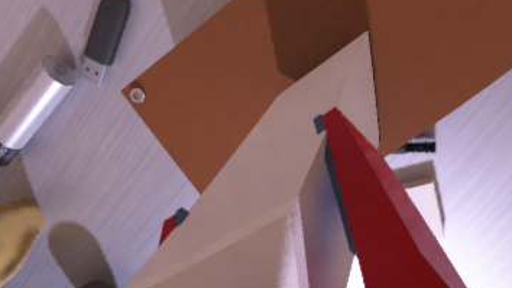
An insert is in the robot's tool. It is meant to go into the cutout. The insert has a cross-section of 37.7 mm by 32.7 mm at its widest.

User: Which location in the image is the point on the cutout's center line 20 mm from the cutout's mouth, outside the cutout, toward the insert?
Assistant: (336, 106)
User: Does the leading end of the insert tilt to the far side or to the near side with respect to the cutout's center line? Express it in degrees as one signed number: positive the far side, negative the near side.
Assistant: -3
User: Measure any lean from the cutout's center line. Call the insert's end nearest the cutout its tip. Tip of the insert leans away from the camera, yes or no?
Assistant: No
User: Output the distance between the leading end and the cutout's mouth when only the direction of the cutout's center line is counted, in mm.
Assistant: 3.8 mm
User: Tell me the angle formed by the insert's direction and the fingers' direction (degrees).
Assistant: 28°
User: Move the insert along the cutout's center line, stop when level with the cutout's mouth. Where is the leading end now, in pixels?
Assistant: (343, 85)
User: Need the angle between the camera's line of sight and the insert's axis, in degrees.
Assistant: 18°
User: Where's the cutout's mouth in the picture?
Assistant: (342, 89)
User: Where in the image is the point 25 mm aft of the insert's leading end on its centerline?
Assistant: (331, 112)
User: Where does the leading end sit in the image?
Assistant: (342, 88)
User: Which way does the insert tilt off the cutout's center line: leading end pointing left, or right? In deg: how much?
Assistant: Right, 2°
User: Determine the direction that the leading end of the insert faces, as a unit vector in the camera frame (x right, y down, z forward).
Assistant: [0.38, -0.22, 0.90]
